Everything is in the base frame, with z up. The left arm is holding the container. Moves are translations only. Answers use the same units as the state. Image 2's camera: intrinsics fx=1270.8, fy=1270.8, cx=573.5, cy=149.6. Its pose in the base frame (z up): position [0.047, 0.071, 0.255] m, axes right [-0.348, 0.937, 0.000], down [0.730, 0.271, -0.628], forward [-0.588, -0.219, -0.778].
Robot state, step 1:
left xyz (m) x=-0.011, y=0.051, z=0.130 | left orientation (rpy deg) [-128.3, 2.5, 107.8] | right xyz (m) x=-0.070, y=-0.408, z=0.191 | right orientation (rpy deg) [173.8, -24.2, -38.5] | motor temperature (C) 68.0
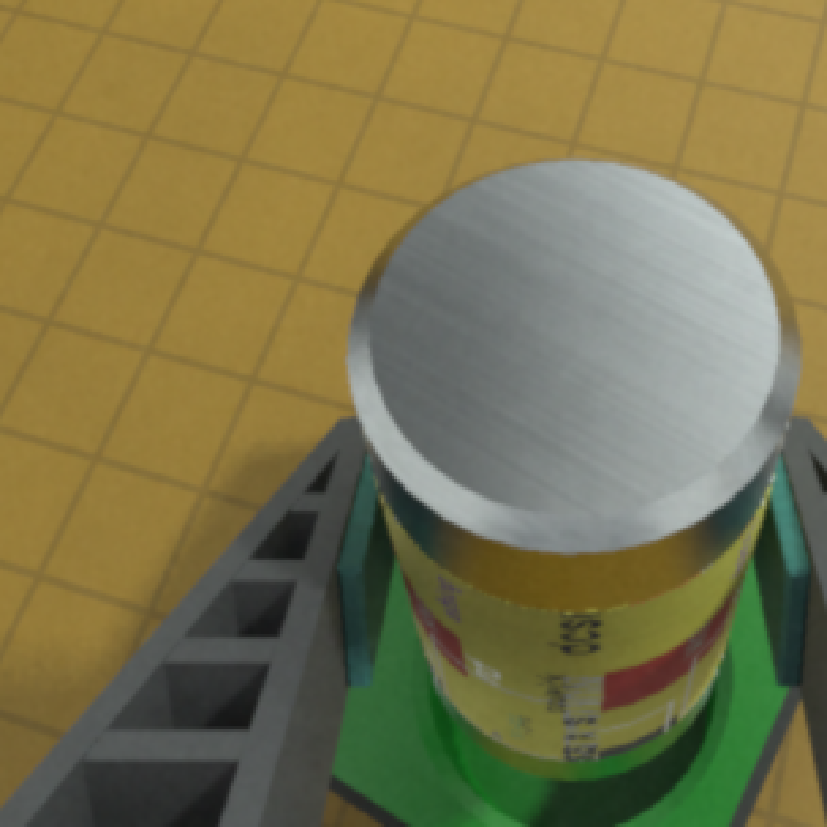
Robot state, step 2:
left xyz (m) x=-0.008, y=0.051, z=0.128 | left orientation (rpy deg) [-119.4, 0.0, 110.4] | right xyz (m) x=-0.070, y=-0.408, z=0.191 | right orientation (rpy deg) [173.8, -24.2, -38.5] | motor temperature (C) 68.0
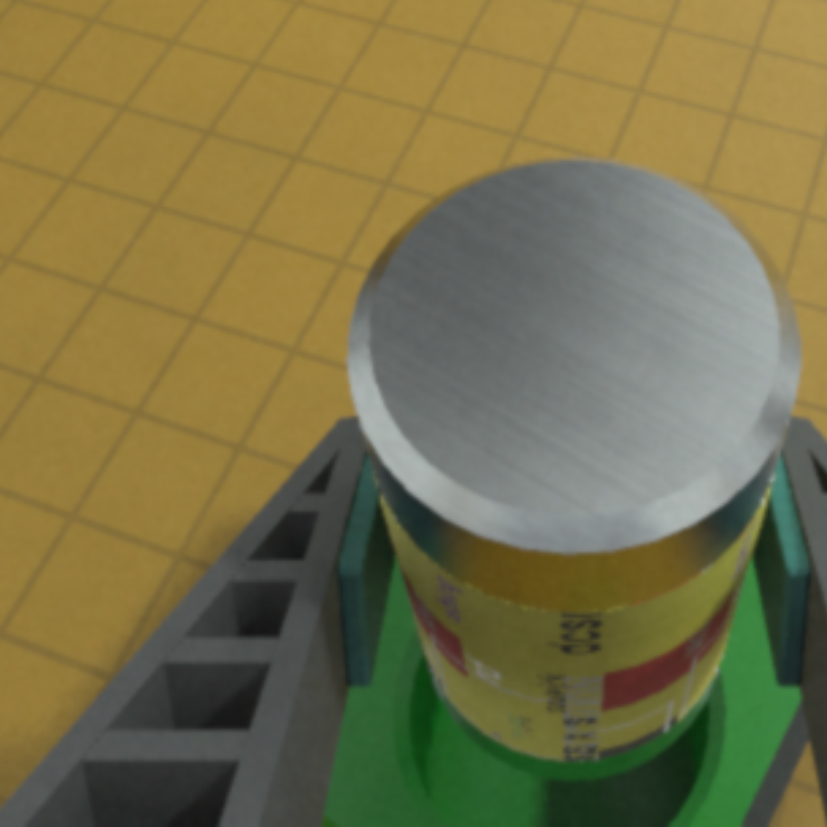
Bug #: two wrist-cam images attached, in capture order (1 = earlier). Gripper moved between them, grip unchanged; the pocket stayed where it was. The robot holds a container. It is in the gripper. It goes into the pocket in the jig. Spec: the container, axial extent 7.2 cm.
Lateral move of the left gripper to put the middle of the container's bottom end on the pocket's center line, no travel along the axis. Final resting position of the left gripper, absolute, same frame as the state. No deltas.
x=-0.003, y=0.051, z=0.128
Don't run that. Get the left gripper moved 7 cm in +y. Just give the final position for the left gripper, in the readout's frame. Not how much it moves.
x=-0.008, y=0.121, z=0.128
